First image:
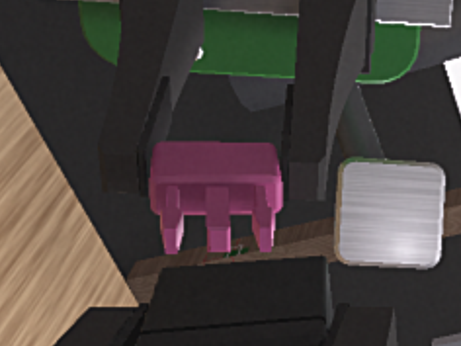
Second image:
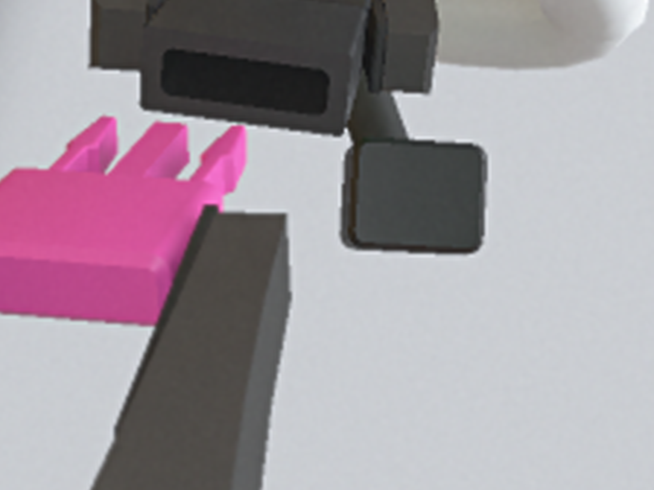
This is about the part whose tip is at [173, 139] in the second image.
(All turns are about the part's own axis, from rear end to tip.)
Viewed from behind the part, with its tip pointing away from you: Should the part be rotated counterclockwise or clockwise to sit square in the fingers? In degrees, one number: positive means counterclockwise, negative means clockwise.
0
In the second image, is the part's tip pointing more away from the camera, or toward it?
Away
